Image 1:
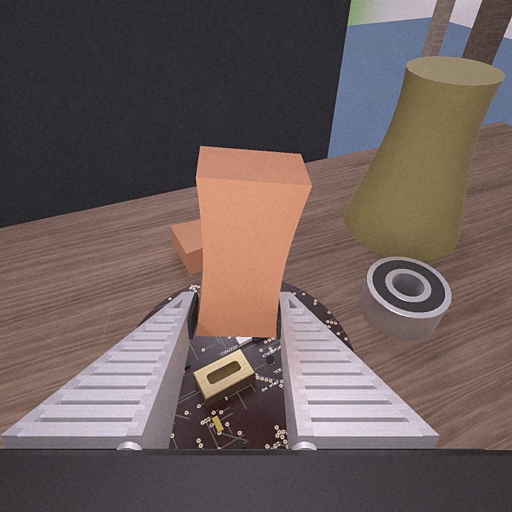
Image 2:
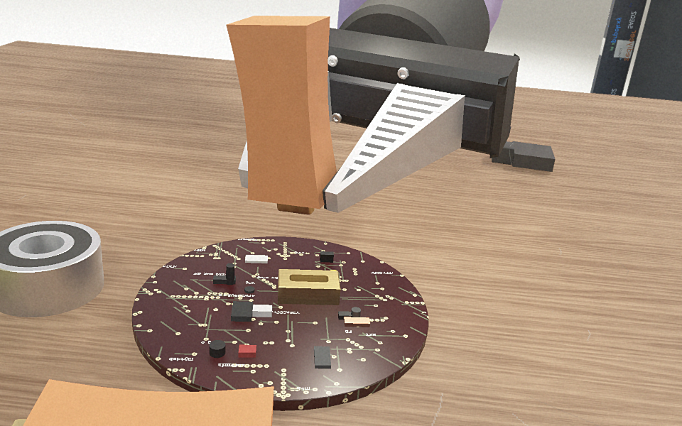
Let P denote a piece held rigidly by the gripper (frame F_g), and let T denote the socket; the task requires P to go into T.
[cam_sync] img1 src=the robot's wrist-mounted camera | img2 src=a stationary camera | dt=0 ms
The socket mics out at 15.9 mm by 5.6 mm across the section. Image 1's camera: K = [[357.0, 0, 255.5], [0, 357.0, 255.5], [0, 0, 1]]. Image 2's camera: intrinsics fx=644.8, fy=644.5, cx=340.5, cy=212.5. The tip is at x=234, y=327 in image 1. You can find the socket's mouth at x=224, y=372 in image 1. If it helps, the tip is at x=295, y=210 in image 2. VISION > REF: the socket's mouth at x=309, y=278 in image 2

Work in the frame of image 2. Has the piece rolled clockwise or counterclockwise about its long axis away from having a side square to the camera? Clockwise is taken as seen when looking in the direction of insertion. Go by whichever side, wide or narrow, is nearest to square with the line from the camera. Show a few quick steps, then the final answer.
Across its tip, its midline runs from x=279, y=208 to x=312, y=212
Square to the camera, that would run from x=277, y=212 to x=313, y=209
So it's rolled about 28° clockwise
Answer: clockwise
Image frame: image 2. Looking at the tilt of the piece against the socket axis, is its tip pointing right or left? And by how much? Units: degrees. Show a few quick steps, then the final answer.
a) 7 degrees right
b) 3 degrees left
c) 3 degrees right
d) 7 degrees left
Tip at x=295, y=210
50 mm back along its center line: x=284, y=83
If it were straight, that would be at x=302, y=83
The difference has a component of 18.2 px left
At about 2.81 px/mm, that's 18.2 / 2.81 = 6.5 mm
Its upper end leans asin(6.5 / 50) = 7° that way, so its tip points right
Answer: a
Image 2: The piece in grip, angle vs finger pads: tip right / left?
right
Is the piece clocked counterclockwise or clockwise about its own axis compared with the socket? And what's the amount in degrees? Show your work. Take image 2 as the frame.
Across its tip, its midline runs from x=279, y=208 to x=312, y=212
Matched to the socket, that would run from x=277, y=212 to x=313, y=209
So it's rolled about 27° clockwise
Answer: 27 degrees clockwise
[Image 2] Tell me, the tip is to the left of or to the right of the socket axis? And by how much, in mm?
6.9 mm left
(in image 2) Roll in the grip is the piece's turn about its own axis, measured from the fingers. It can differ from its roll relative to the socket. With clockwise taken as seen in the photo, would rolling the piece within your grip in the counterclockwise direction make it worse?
Yes
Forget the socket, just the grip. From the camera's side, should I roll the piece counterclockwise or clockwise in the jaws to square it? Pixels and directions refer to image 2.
clockwise
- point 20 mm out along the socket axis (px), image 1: x=220, y=348
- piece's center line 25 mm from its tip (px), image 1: x=239, y=284
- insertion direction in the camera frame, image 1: [0.00, 0.72, 0.69]
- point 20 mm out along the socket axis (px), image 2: x=312, y=234
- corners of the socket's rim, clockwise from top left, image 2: x=289, y=274, x=328, y=275, x=328, y=282, x=289, y=281
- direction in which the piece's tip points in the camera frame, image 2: [0.05, 0.90, 0.42]
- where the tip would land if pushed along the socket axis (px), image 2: x=292, y=277
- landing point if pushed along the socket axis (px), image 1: x=237, y=365
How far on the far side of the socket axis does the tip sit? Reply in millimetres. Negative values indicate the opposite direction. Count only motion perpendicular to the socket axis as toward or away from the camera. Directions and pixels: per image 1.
2.5
